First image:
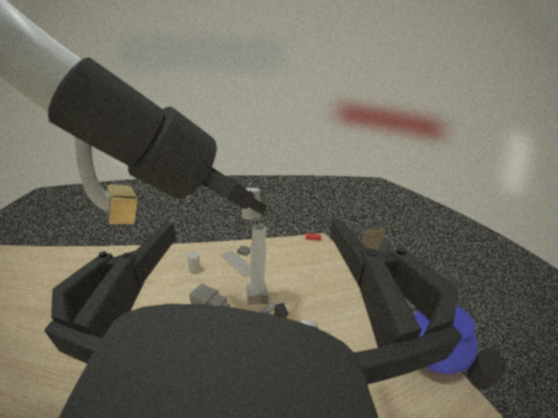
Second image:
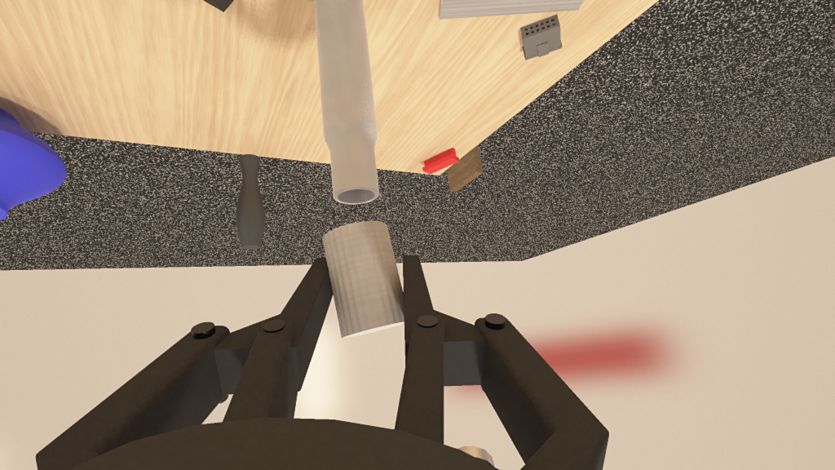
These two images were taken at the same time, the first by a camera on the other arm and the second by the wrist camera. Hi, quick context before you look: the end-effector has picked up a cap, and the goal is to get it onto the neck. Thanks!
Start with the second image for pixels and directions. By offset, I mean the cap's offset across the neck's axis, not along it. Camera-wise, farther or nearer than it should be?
Nearer
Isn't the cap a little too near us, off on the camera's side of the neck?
Yes
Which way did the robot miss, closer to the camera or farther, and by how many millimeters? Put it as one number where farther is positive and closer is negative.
-12.6 mm
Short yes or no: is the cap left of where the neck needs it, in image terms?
Yes
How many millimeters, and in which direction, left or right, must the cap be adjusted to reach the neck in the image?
1.5 mm, right
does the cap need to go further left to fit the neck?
no
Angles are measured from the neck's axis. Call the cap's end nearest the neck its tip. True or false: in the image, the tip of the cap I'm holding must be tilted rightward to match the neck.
True
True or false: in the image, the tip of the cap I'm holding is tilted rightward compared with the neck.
False
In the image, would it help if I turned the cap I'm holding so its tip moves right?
Yes
